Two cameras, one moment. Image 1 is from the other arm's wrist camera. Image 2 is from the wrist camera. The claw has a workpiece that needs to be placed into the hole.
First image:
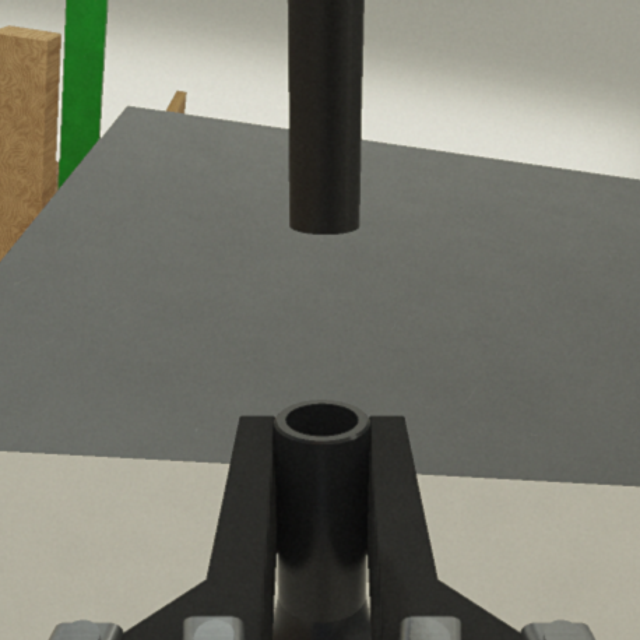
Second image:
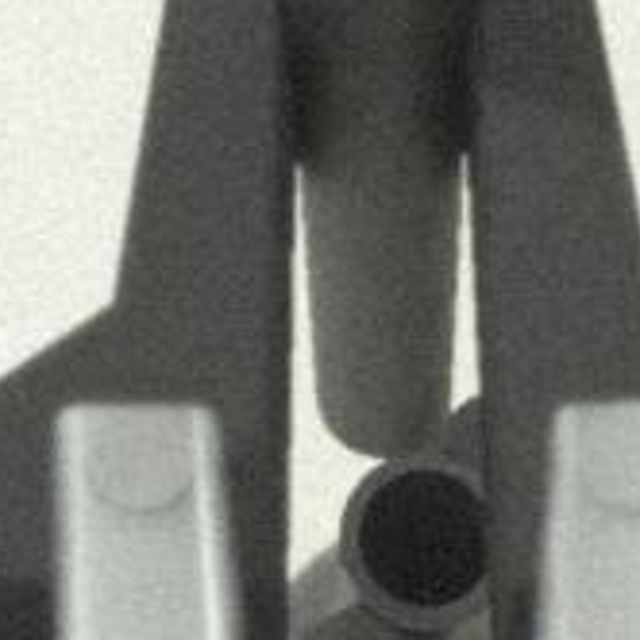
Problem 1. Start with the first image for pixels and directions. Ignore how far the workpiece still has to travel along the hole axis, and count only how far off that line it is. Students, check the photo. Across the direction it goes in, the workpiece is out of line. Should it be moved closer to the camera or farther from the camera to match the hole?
Closer

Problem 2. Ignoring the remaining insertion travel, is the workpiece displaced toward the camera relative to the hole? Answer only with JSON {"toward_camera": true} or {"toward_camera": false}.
{"toward_camera": false}
